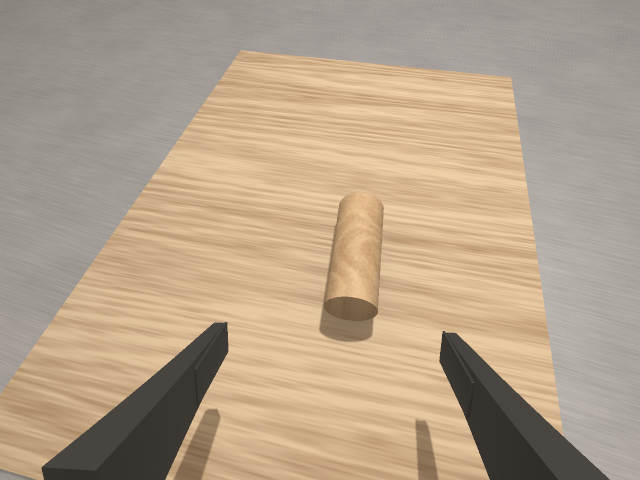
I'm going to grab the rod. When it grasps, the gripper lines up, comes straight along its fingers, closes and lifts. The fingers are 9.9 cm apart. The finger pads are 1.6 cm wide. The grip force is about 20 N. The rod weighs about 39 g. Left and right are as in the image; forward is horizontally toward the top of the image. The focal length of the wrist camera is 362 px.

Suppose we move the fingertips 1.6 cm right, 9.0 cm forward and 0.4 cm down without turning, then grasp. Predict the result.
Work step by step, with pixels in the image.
Open fingertips: (276, 199) and (437, 204)
Their height above the table: 4.6 cm
Way in: clear.
Between the pads: nothing. They close 1.1 cm to the side of it.
Answer: The fingers miss it, and close on air.

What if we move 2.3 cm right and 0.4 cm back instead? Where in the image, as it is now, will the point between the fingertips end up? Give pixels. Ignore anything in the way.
(382, 348)

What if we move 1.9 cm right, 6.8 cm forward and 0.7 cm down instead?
(361, 234)

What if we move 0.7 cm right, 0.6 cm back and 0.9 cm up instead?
(349, 347)

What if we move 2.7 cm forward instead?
(331, 290)
